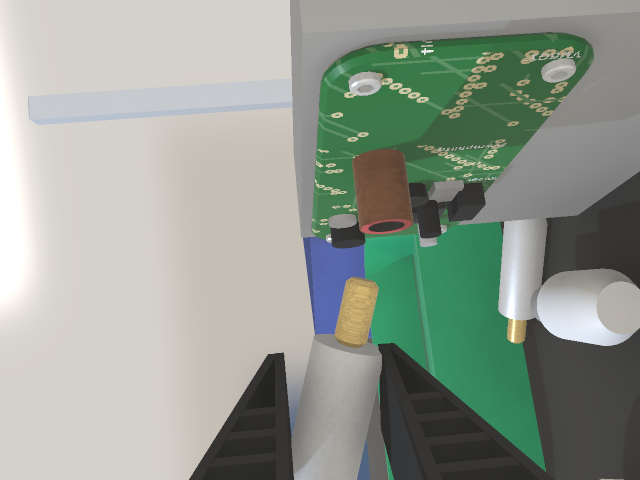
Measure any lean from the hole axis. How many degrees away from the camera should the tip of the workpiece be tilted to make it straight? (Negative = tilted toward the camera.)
17°

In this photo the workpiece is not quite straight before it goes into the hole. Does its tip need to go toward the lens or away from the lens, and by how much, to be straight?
Away from the lens, 17°

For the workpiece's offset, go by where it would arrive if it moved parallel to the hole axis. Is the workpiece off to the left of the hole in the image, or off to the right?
It's off to the left.

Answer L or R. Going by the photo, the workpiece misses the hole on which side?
L

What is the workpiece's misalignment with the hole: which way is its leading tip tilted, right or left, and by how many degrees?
Right, 19 degrees

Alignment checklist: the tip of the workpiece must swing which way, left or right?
left
